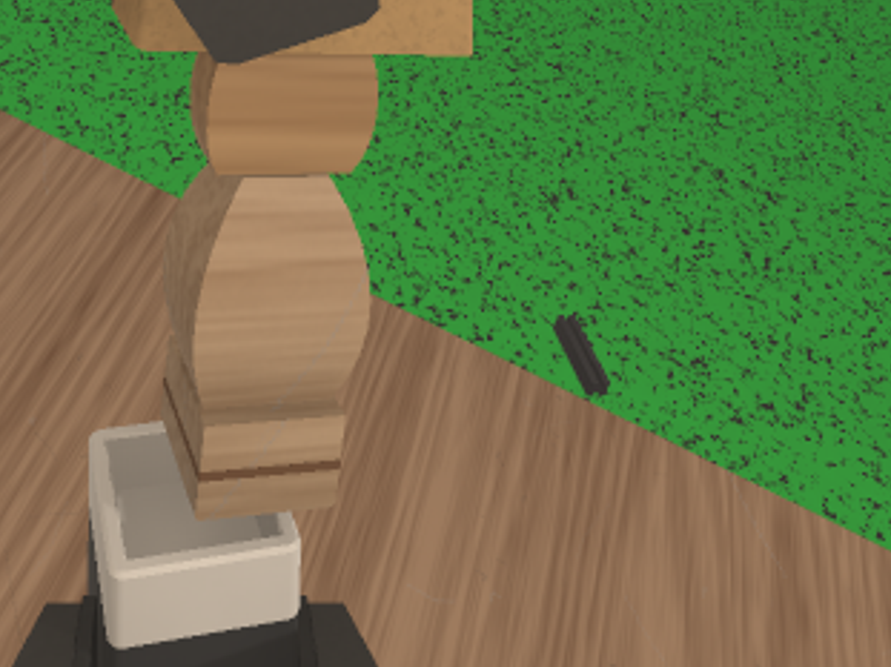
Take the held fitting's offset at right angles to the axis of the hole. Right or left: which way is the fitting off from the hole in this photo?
It's off to the right.
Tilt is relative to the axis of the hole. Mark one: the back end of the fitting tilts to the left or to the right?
right
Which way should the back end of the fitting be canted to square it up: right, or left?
It should be canted left.
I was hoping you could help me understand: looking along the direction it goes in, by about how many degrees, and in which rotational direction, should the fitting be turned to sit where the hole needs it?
3° clockwise
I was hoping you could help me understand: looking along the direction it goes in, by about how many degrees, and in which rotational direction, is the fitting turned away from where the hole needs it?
3° counterclockwise
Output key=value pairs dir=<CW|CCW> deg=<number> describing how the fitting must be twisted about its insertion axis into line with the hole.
dir=CW deg=3
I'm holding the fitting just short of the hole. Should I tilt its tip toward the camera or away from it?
Away from the camera.
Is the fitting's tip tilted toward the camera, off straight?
Yes.
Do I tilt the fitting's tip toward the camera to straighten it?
No.
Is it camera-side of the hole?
No.
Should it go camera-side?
Yes.
